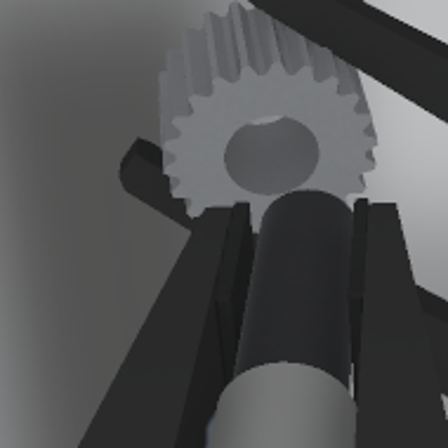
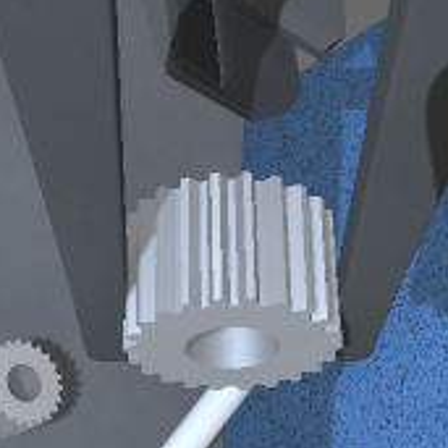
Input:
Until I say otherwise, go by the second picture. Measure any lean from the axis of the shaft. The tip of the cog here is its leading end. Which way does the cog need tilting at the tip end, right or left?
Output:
Left
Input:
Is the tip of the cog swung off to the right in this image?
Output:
Yes.
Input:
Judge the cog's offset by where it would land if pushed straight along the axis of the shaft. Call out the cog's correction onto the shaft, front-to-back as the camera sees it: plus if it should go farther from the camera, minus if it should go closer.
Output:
-2.4 mm
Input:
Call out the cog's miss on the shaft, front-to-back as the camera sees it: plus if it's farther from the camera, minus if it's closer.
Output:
+2.4 mm
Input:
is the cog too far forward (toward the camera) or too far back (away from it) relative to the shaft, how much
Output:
too far back, 2.4 mm
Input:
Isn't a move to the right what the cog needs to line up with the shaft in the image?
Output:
Yes
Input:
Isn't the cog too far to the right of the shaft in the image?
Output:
No
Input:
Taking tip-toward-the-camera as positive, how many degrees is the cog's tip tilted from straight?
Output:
11 degrees
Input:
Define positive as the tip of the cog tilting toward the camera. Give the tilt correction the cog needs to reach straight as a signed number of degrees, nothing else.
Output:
-11
